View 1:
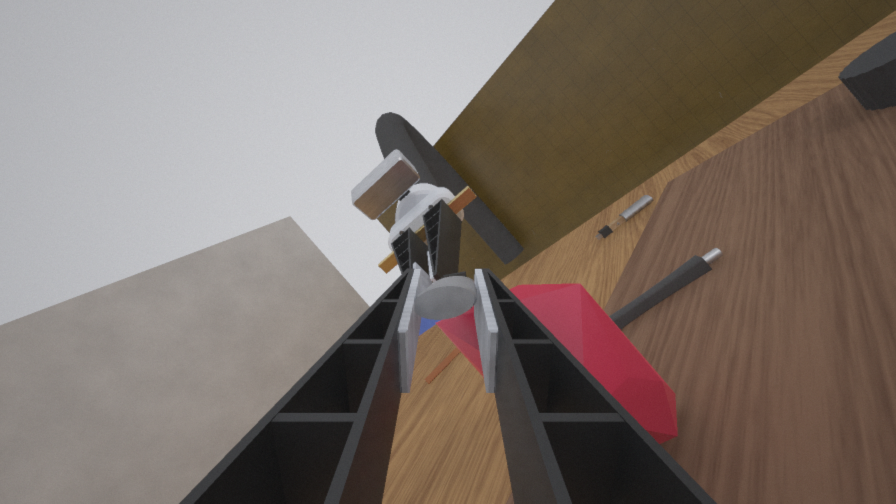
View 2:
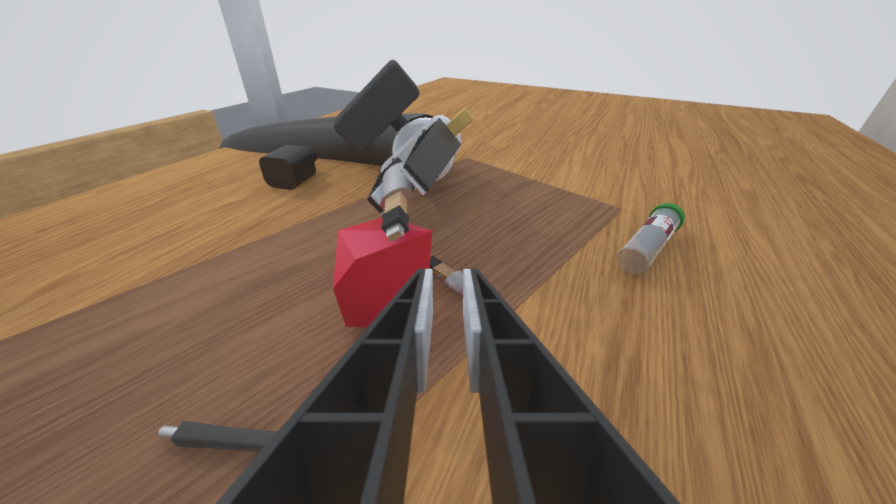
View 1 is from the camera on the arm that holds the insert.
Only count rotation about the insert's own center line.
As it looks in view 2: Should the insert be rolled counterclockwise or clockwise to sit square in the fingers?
Counterclockwise
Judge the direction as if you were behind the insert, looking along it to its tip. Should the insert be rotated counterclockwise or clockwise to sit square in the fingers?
Clockwise
